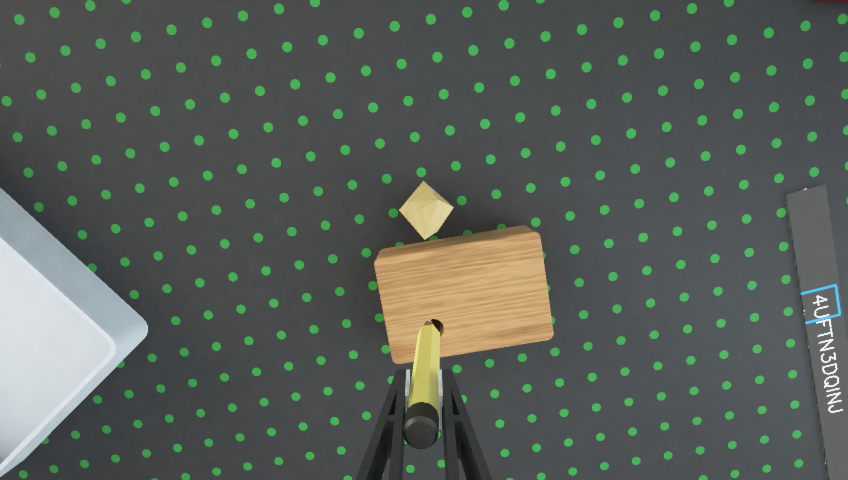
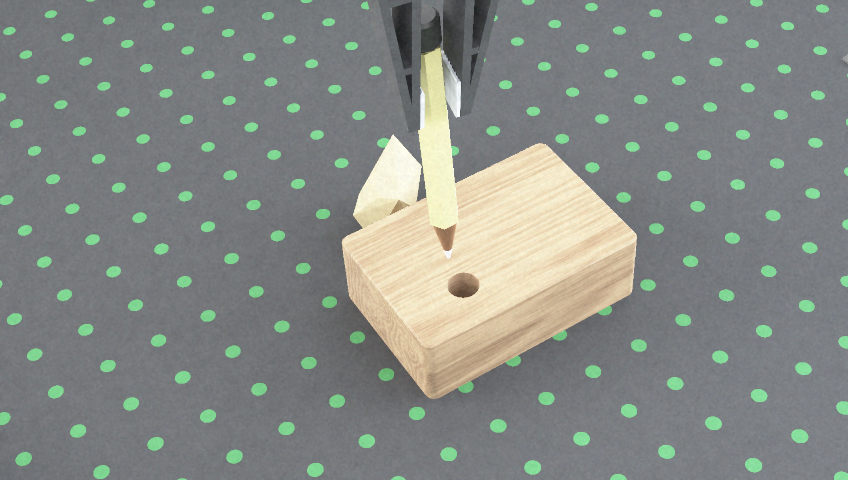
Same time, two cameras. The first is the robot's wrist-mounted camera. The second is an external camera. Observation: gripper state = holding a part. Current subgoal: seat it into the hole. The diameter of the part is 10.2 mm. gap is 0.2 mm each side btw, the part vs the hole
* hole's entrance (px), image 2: x=463, y=285
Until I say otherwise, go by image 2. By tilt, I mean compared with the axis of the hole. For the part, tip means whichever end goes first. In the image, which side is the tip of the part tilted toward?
Right
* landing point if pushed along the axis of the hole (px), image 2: x=449, y=272
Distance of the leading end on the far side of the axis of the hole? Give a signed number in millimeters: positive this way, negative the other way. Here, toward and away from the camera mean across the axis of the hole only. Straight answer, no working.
+5.7
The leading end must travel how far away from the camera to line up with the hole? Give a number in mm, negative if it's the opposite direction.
-5.7
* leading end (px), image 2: x=448, y=257
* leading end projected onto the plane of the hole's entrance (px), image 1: x=429, y=316
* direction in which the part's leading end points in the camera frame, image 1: [0.04, -0.15, 0.99]
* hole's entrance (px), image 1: x=433, y=329
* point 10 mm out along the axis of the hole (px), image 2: x=462, y=265
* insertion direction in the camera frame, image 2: [0.05, 0.67, 0.74]
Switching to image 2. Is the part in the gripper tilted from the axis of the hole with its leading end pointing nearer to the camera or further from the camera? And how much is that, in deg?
1 degree further
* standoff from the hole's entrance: 7.6 mm
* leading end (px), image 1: x=429, y=321
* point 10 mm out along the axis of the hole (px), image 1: x=434, y=336
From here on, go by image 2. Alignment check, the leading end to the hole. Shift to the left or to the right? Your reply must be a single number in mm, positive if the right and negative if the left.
+4.3
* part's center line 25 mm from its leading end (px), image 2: x=442, y=205
